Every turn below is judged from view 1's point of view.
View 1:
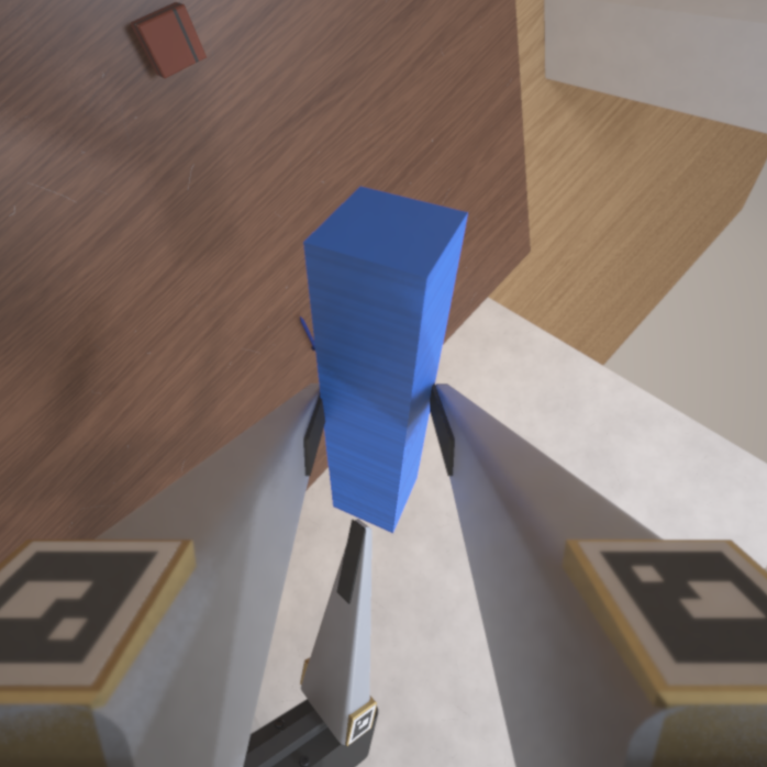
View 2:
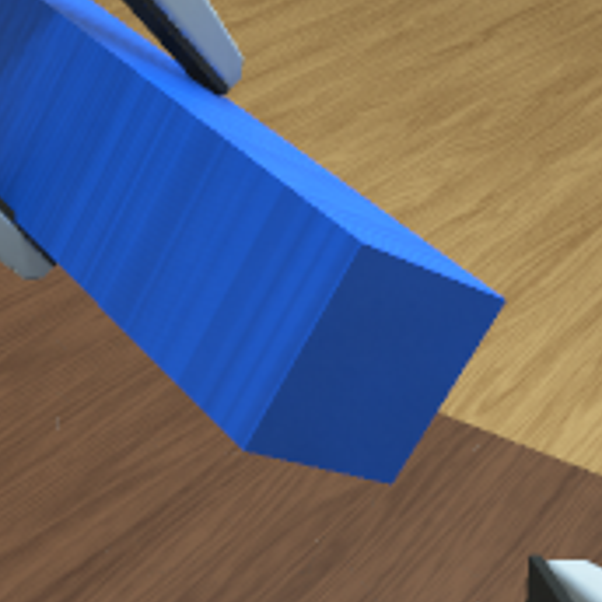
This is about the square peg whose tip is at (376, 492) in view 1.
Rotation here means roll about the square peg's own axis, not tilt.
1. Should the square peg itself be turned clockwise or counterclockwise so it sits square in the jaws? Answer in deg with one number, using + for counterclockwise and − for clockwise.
24.0
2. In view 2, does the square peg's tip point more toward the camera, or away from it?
Toward
